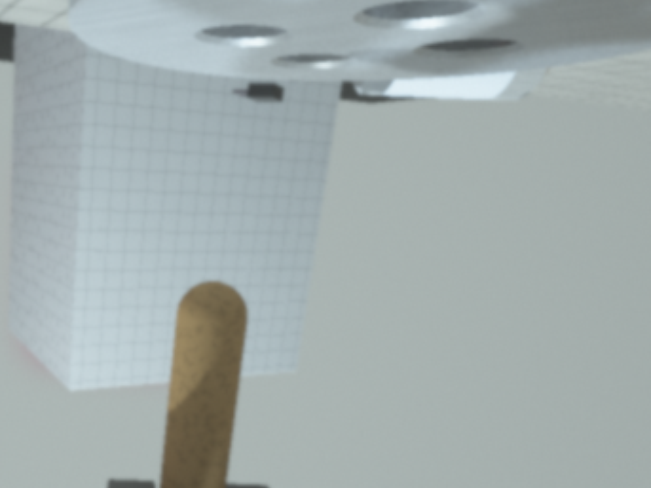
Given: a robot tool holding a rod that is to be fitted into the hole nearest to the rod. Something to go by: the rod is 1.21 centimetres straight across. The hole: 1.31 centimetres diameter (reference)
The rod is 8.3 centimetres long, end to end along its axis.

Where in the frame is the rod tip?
(215, 282)
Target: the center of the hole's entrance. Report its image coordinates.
(242, 36)
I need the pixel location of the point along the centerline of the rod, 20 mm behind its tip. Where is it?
(203, 392)
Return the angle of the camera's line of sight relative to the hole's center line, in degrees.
79
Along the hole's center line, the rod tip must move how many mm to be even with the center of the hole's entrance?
38.0 mm
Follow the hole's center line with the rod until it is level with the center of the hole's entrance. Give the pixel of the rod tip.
(243, 36)
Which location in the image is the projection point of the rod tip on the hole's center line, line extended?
(214, 282)
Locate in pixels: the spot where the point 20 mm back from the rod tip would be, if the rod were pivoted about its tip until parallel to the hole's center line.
(203, 392)
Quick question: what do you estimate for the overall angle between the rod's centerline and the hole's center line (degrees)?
0
